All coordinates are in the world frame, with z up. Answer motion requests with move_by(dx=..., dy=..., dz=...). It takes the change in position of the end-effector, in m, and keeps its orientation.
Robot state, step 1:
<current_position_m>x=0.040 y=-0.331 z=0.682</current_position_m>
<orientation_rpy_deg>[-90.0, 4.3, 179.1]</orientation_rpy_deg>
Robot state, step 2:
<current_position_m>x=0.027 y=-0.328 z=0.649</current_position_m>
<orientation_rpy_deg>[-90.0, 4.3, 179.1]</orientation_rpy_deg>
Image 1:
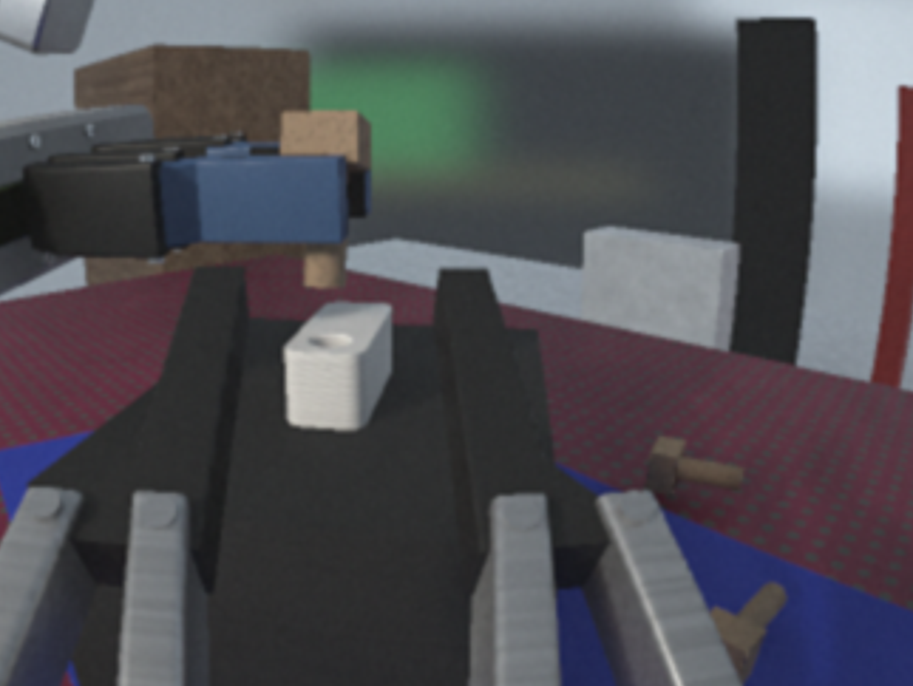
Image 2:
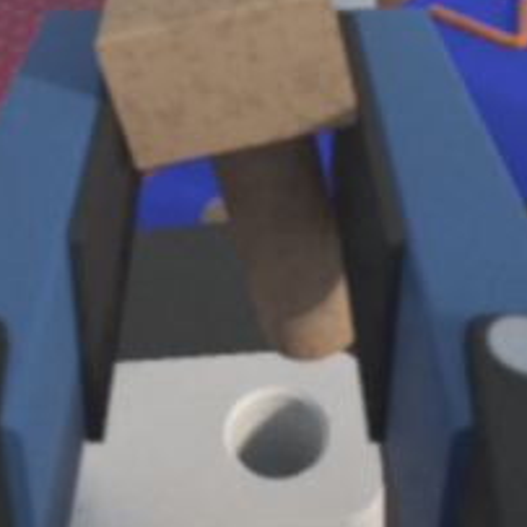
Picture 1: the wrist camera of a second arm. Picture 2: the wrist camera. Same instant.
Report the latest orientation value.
[-90.0, 4.3, 179.1]
